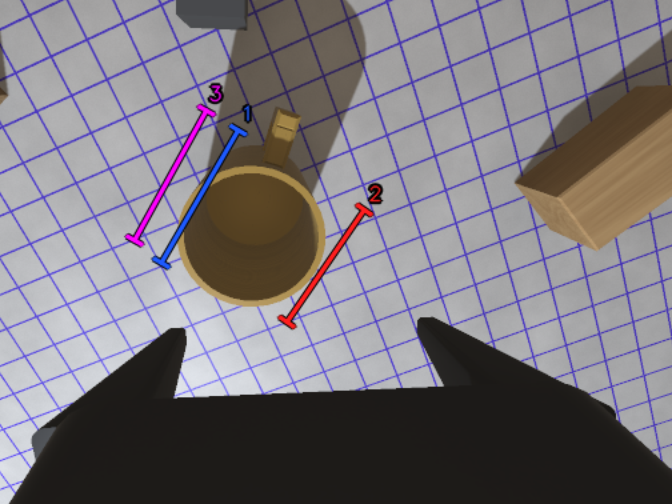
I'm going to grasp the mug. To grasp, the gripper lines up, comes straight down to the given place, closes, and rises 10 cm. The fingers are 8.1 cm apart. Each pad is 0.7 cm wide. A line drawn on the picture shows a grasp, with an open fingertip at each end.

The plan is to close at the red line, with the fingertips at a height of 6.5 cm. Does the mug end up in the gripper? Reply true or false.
false
